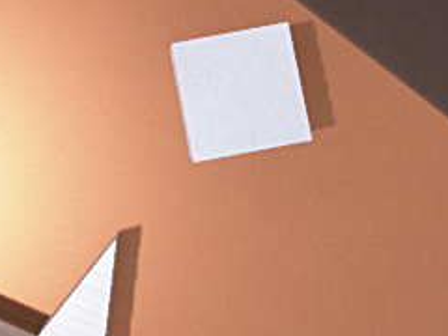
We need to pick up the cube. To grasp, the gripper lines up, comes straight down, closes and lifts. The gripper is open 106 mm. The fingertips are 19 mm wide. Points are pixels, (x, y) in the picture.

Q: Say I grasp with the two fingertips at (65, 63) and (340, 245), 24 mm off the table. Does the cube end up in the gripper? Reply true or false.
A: false
